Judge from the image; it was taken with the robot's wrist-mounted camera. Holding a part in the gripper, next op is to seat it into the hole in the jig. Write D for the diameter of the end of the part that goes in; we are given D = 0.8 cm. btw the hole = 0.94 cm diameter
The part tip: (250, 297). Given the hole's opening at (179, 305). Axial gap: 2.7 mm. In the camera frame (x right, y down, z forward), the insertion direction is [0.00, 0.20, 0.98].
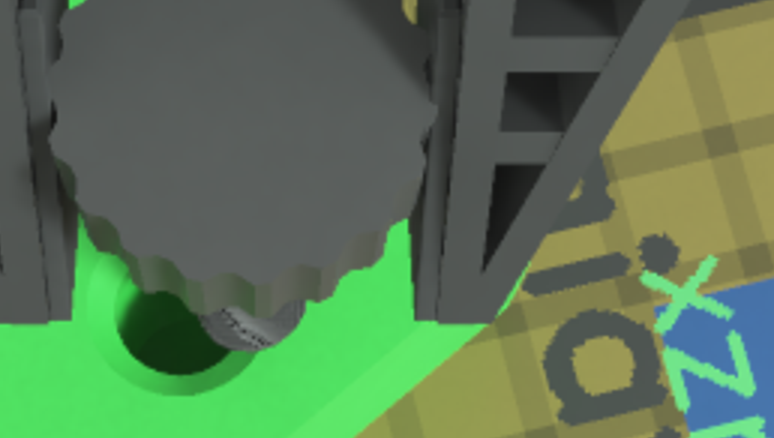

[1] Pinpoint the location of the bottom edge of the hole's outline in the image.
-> (178, 370)

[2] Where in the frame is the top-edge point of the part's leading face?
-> (250, 243)

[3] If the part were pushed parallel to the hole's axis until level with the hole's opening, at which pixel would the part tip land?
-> (250, 305)

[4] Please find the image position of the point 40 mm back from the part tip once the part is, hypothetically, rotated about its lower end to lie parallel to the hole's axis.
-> (246, 126)

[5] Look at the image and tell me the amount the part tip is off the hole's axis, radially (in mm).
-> 5.0 mm
